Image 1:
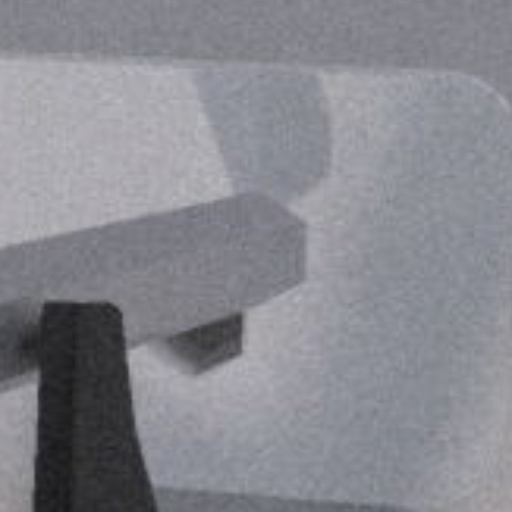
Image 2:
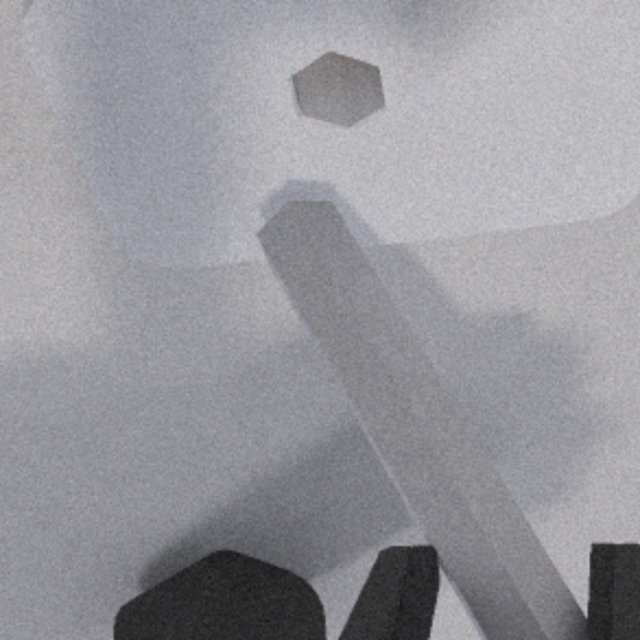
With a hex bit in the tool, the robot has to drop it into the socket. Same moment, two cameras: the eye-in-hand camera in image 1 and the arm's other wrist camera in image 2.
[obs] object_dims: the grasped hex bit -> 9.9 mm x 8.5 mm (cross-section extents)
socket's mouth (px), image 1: (194, 324)
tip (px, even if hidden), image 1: (262, 247)
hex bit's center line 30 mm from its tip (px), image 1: (81, 298)
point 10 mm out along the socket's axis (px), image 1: (178, 345)
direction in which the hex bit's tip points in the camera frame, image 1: [0.51, -0.18, 0.84]
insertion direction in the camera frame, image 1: [0.20, -0.21, 0.96]
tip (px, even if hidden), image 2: (297, 229)
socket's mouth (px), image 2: (339, 93)
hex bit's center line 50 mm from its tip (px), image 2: (519, 605)
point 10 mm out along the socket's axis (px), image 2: (348, 167)
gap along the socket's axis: 9.1 mm
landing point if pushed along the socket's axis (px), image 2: (292, 164)
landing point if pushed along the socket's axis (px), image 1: (272, 232)
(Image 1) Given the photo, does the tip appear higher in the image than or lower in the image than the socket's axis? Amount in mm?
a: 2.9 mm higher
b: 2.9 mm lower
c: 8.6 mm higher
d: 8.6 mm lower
c
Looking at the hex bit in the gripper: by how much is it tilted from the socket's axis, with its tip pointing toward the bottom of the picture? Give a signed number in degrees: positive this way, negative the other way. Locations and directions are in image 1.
0
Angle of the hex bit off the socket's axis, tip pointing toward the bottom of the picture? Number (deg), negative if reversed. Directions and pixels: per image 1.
0
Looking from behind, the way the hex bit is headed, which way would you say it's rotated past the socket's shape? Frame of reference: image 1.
Counterclockwise.
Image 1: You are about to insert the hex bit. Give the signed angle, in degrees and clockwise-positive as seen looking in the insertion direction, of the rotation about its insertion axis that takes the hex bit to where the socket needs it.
+3°
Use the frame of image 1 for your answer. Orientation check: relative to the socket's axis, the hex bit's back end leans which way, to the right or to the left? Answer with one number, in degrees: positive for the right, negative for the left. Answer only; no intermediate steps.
-20
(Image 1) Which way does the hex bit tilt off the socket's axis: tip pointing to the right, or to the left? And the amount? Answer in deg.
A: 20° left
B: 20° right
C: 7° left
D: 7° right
B
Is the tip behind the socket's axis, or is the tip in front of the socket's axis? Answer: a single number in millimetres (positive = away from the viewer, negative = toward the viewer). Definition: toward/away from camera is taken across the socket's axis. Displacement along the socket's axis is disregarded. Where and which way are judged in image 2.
9.5
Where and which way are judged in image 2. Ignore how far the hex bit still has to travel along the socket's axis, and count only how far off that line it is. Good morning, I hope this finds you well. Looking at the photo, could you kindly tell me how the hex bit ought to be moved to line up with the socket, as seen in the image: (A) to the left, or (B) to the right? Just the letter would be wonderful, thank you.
B
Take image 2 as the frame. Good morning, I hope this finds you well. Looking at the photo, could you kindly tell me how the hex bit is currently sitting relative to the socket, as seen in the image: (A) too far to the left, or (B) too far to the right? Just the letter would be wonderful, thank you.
A
